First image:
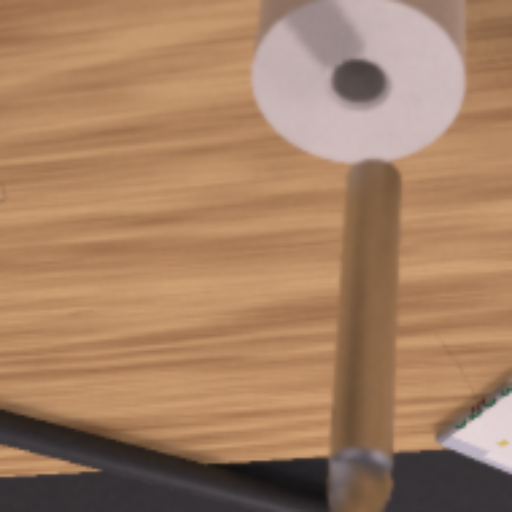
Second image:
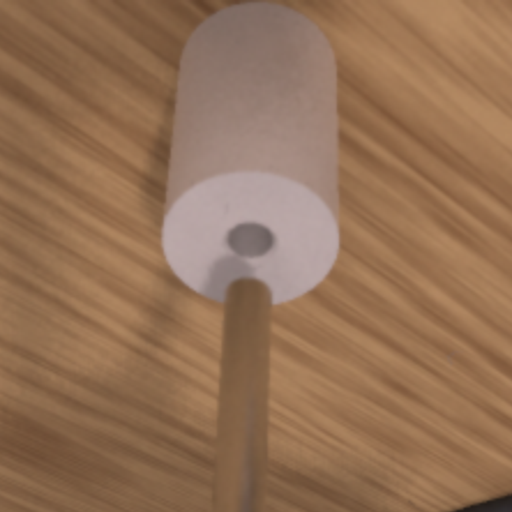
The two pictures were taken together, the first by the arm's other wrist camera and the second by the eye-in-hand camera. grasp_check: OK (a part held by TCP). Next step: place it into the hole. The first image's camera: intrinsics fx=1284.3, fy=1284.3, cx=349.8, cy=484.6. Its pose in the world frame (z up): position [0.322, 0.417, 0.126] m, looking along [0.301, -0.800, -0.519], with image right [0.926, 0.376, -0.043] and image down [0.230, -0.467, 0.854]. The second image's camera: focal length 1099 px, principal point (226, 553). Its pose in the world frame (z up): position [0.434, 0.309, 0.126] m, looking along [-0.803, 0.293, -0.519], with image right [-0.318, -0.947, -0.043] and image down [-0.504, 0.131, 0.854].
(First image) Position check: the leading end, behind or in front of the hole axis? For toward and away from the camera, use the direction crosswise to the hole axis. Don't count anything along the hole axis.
behind
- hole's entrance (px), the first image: (358, 85)
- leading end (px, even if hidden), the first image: (374, 175)
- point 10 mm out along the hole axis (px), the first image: (353, 161)
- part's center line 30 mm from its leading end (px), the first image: (361, 450)
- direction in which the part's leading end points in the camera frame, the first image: [0.04, -0.85, 0.52]
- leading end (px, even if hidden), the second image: (248, 291)
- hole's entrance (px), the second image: (250, 243)
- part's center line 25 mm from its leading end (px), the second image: (239, 482)
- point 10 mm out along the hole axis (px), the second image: (247, 308)
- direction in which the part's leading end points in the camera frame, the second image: [0.04, -0.85, 0.52]
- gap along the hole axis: 9.9 mm
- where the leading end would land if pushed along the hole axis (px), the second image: (251, 226)
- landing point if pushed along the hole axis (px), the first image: (377, 99)
